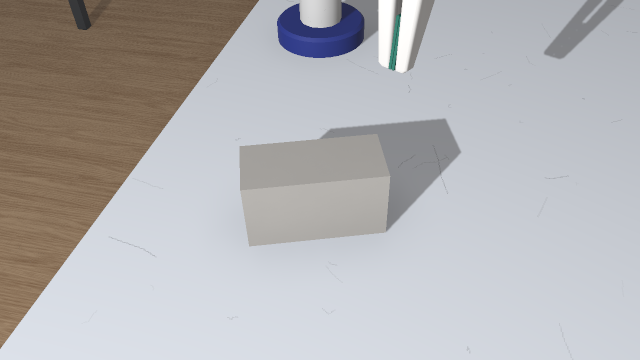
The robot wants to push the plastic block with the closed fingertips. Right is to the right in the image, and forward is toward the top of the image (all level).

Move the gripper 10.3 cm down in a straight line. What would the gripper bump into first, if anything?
The plastic block
